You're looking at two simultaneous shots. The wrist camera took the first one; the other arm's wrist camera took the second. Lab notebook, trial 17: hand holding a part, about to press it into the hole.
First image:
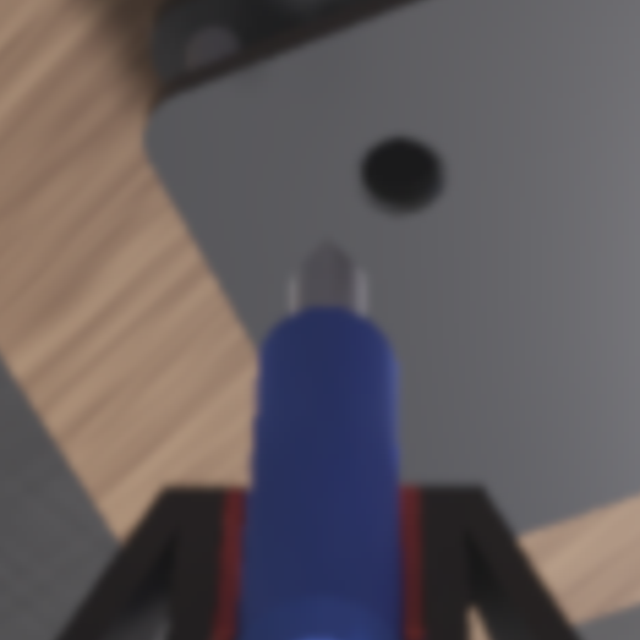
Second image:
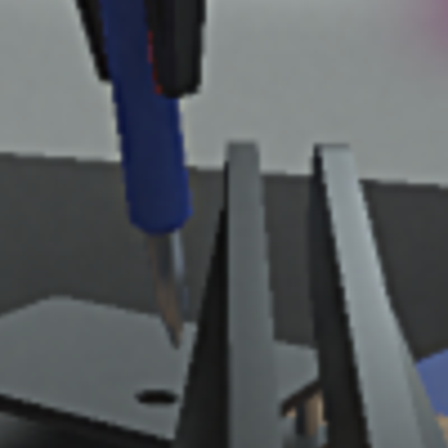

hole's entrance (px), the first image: [399, 175]
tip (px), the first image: [329, 243]
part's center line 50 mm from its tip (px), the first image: [322, 536]
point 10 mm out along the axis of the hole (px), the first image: [403, 241]
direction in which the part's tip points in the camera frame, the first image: [0.00, -0.48, 0.88]
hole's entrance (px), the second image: [157, 397]
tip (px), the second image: [177, 348]
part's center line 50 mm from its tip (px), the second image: [140, 59]
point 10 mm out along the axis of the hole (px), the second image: [158, 343]
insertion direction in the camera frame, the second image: [-0.03, 0.97, 0.26]
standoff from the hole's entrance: 11 mm
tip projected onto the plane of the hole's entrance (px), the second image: [174, 409]
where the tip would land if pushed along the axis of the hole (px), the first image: [327, 170]
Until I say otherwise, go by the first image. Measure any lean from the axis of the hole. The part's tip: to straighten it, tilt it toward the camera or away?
Toward, by 11°.
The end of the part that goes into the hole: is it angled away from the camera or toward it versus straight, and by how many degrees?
Away from the camera, 11°
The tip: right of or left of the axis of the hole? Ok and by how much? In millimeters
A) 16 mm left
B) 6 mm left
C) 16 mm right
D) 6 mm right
B
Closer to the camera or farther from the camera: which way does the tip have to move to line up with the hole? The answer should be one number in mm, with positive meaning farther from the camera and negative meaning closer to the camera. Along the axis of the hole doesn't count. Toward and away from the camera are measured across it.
+1
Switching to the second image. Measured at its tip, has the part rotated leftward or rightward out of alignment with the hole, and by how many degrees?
Rightward, 8°
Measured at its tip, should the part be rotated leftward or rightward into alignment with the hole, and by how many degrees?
Leftward, 8°
